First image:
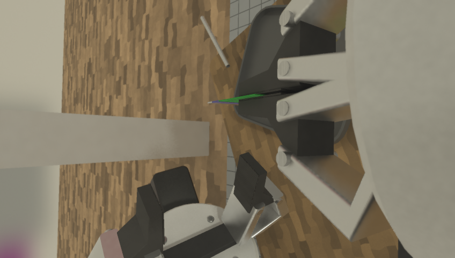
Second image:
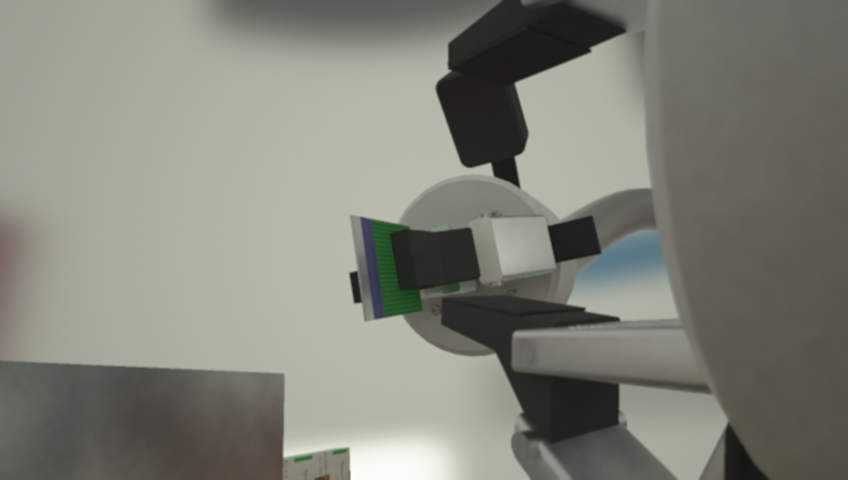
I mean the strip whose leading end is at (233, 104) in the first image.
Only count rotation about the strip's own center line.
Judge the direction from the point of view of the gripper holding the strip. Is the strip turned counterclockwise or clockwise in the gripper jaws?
Counterclockwise
